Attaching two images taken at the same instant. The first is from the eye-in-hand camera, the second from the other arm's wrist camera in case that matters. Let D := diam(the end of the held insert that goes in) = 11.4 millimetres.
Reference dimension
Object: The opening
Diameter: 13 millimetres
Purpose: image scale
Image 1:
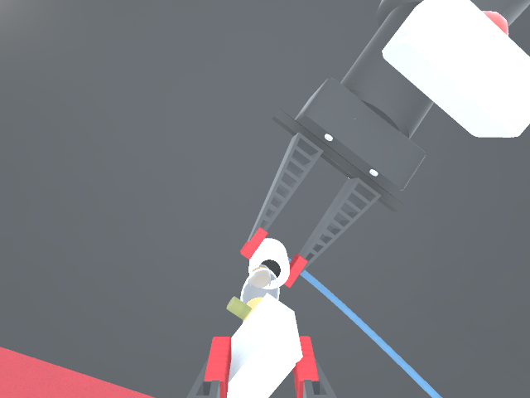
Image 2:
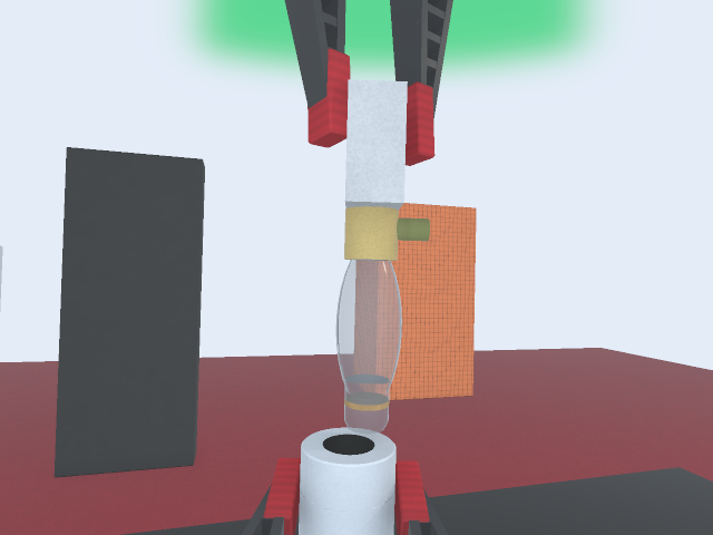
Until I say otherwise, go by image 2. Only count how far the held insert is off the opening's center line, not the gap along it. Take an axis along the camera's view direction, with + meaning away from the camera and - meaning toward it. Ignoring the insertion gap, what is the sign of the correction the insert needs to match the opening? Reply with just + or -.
-

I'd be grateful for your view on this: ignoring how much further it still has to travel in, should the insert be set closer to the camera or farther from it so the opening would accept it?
closer

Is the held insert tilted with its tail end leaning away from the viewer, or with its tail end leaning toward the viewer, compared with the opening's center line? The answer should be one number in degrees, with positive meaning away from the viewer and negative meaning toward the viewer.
0

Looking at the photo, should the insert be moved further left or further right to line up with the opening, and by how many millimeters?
Further left, 4.2 mm
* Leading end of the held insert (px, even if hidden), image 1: (260, 272)
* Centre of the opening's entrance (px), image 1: (269, 270)
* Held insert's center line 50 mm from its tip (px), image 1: (259, 320)
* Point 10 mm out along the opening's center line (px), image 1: (269, 277)
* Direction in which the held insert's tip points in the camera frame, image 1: [-0.01, -0.18, 0.98]
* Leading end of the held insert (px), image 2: (366, 427)
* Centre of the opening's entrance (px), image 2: (348, 444)
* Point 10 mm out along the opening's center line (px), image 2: (349, 403)
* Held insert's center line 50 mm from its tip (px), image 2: (371, 231)
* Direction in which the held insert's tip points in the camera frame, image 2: [-0.03, 1.00, 0.00]
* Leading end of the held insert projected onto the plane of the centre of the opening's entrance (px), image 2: (365, 439)
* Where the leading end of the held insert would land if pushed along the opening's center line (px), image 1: (260, 270)

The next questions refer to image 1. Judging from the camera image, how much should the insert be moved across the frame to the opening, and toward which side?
5.3 mm toward the right
